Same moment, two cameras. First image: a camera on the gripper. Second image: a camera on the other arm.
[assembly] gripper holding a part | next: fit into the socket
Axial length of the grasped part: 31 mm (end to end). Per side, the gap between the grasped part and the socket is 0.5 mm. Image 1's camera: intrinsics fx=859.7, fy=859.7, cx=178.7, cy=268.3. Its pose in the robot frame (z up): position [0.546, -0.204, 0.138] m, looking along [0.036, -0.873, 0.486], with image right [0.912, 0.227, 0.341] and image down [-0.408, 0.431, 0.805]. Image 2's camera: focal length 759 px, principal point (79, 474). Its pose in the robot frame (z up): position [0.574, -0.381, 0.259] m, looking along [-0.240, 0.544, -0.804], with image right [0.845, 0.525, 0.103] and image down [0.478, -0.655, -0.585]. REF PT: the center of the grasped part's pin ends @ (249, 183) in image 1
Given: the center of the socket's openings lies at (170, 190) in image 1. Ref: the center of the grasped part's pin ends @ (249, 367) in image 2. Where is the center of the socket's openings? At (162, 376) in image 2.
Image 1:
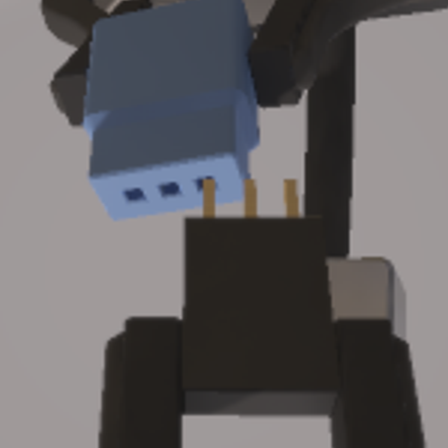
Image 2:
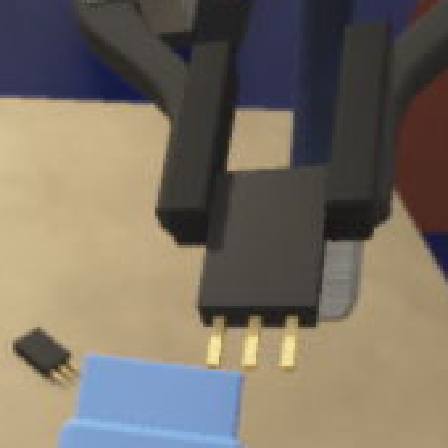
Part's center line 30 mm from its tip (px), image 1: (259, 398)
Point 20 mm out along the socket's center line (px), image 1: (165, 317)
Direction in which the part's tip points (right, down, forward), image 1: [0.01, -0.81, 0.58]
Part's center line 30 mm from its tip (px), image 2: (274, 184)
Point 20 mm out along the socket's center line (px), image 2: (181, 243)
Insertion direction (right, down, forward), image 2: [-0.16, 0.96, -0.22]
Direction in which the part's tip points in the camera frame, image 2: [-0.18, 0.95, -0.26]
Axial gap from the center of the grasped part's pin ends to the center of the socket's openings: 4.6 mm
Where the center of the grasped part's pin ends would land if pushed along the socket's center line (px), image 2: (246, 398)
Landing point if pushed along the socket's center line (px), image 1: (248, 155)

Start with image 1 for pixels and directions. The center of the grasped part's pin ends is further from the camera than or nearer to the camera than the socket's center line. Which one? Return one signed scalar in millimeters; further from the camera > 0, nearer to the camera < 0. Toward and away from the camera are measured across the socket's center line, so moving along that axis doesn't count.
-7.2

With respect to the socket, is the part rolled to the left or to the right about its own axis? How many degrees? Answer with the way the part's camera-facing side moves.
Right, 16°

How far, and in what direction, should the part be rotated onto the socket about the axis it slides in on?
16 degrees counterclockwise

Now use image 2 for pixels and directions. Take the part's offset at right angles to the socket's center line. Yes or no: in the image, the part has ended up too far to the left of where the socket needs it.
No

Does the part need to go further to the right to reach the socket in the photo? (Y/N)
N
